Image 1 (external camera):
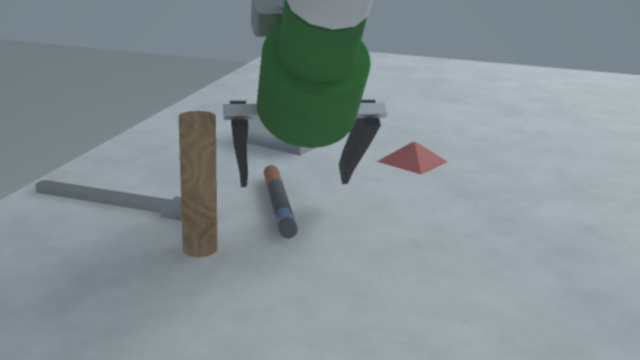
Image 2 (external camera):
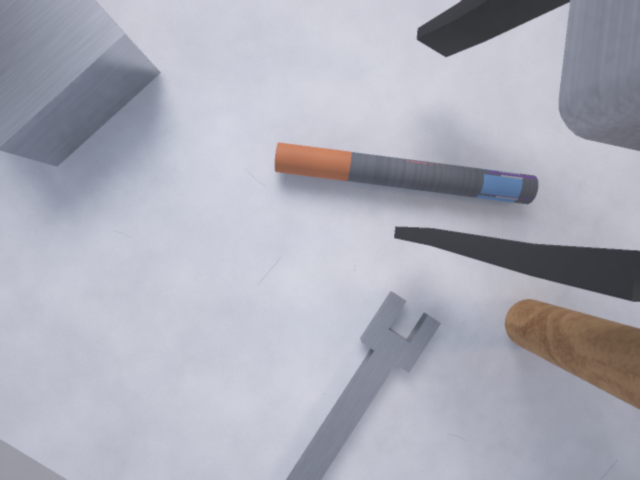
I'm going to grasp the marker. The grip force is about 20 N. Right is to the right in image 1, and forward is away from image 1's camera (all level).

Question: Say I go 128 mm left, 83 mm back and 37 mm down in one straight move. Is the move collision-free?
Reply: No
